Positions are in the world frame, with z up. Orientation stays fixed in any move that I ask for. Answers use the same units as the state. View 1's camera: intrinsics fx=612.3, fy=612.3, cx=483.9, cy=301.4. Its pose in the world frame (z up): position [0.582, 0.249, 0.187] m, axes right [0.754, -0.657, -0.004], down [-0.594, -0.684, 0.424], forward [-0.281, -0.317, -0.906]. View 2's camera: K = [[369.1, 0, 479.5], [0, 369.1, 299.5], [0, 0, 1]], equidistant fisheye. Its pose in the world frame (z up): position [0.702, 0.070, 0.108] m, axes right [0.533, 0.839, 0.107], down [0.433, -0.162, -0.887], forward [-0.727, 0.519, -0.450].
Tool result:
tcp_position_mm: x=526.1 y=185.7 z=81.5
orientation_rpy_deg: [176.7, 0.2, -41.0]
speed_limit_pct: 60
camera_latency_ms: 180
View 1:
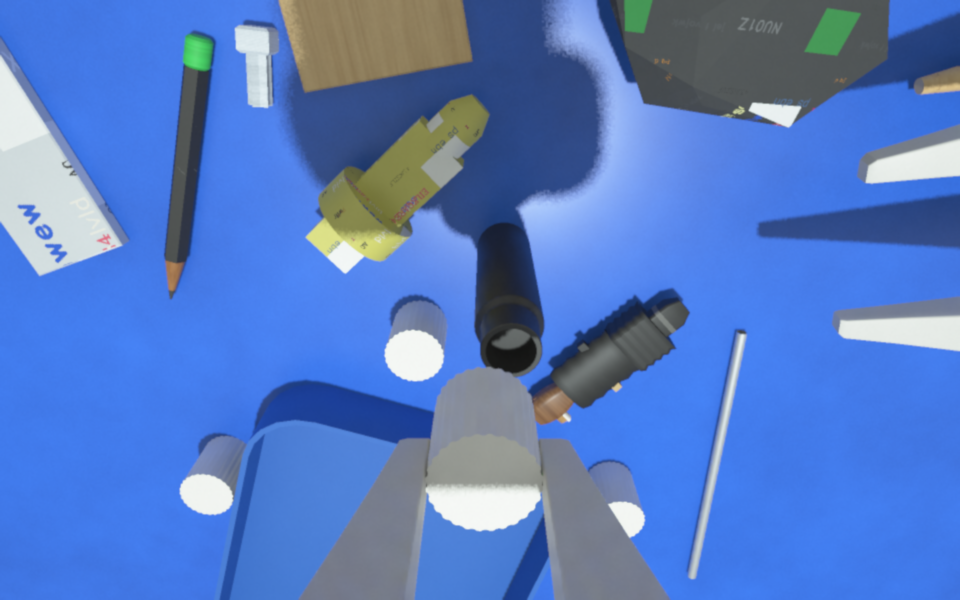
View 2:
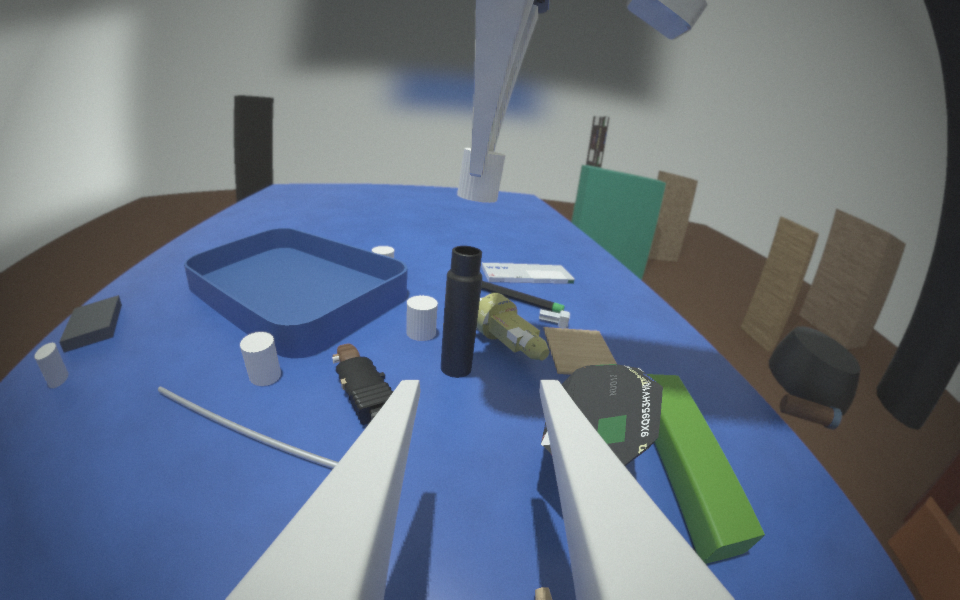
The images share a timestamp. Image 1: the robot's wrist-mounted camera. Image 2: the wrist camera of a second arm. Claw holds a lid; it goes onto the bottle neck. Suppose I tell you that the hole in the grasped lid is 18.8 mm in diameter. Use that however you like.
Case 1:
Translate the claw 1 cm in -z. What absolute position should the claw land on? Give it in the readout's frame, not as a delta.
x=526.1 y=185.7 z=71.5
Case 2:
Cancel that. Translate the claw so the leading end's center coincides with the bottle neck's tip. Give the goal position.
x=530.8 y=179.7 z=51.0
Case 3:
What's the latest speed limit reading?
60%
